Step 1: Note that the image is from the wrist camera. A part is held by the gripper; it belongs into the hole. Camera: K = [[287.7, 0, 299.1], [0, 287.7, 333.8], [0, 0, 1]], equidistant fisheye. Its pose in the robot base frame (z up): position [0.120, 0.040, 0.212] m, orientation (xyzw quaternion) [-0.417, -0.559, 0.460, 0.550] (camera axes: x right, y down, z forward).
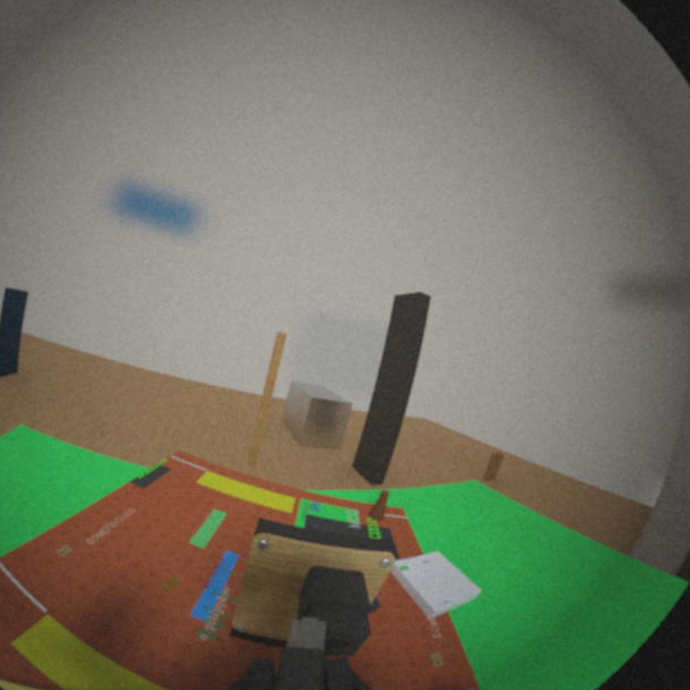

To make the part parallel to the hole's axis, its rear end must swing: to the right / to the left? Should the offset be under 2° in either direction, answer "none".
Right
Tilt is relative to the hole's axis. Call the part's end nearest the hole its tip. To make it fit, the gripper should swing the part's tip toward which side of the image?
Left
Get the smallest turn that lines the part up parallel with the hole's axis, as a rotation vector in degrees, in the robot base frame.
[0, 3, 5]
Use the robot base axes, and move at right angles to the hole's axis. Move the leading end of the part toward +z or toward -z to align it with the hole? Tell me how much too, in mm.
28 mm -z
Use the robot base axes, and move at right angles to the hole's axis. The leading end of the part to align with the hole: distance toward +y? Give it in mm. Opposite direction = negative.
18
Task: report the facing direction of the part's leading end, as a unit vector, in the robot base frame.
[-0.99, 0.09, -0.04]
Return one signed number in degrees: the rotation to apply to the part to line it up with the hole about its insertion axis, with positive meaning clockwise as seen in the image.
13.4
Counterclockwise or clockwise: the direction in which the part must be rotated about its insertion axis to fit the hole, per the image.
clockwise
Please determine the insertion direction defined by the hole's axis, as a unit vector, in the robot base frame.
[-1.00, 0.00, 0.00]
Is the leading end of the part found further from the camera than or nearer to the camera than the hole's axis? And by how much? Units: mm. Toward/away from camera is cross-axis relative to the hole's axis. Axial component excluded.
32 mm nearer
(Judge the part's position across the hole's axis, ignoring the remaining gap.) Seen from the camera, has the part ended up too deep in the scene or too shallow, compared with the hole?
Too shallow
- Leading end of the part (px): (309, 625)
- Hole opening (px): (334, 644)
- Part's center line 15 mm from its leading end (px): (304, 655)
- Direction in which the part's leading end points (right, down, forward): [0.13, 0.10, 0.99]
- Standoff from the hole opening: 9 mm
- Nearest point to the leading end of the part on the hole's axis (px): (335, 659)
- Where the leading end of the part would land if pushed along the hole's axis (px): (309, 608)
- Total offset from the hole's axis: 33 mm
